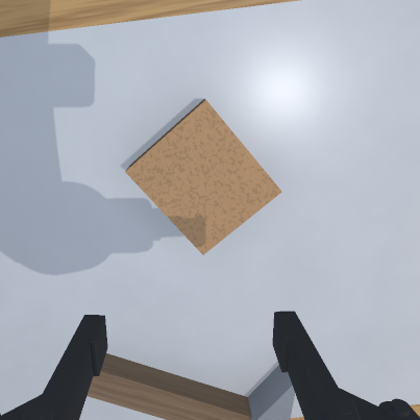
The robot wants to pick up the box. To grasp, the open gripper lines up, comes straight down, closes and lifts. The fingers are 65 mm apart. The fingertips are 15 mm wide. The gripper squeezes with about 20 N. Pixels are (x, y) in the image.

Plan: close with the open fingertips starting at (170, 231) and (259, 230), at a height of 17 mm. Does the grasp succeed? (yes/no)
no
